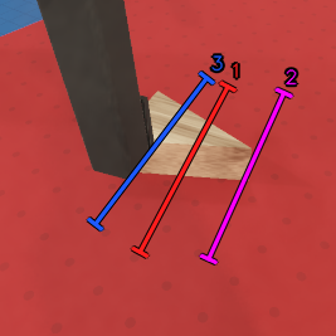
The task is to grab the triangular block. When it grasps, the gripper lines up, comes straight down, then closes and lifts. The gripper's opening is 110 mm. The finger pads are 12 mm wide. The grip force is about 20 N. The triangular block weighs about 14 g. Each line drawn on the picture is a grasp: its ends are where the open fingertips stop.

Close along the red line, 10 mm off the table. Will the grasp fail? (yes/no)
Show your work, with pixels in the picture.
Open fingertips: (140, 252) and (227, 86)
Way in: clear.
The fingers overlap it by 11 mm from their tips.
Width at the pads: 22 mm
Once gripped, the pads press on it about 20° from head-on.
Weight: about 14 g
Center of mass: (174, 140), 11 mm horizontally from the middle of where it's gripped
The pads can hold that.
Answer: no
